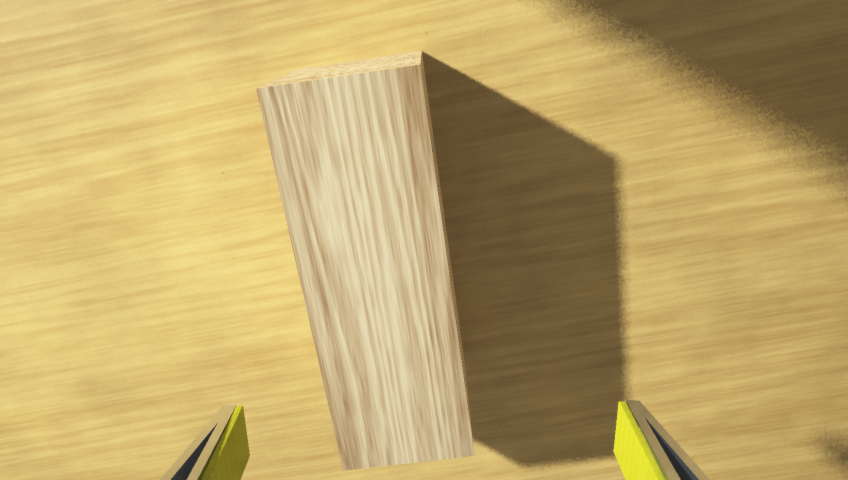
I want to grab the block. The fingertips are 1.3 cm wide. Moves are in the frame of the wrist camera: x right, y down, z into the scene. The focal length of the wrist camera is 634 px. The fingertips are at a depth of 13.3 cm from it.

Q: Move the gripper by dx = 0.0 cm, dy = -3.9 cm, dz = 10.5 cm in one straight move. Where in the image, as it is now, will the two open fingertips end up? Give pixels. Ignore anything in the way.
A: [326, 243] and [531, 240]

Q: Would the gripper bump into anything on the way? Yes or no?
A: No

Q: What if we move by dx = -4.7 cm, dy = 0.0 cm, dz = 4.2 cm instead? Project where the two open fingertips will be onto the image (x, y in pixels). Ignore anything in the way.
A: [118, 384] and [398, 381]

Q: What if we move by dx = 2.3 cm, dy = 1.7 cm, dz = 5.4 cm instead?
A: [376, 432] and [638, 429]

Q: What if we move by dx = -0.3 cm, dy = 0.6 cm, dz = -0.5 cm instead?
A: [224, 470] and [608, 466]
